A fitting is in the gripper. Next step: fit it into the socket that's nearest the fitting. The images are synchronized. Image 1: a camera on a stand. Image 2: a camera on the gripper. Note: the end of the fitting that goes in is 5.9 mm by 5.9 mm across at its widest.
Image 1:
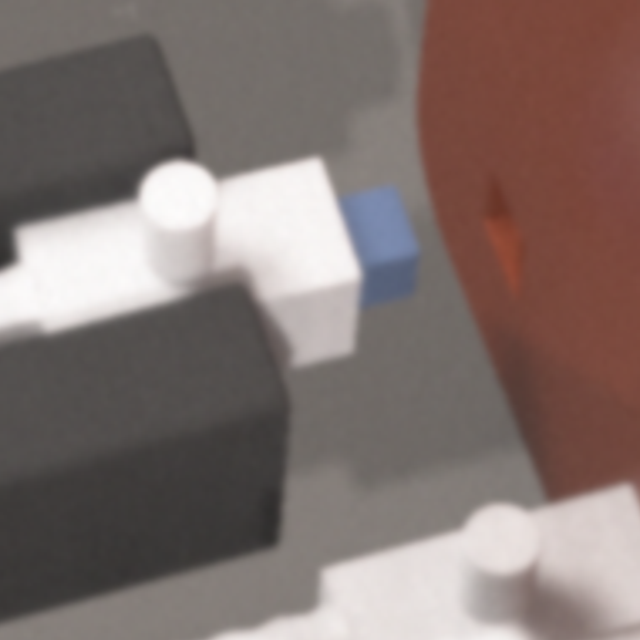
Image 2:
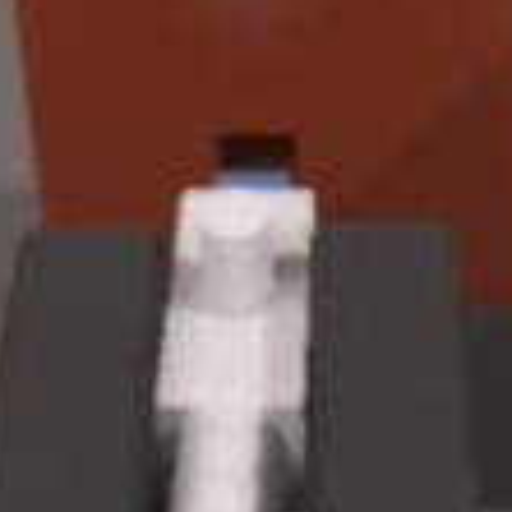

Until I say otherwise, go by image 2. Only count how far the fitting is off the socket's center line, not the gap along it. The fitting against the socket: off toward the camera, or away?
toward the camera
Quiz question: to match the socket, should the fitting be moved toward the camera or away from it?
Away from it
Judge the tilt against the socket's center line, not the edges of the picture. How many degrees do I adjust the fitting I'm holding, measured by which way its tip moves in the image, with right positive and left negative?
-2°
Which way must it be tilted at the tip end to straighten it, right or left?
left
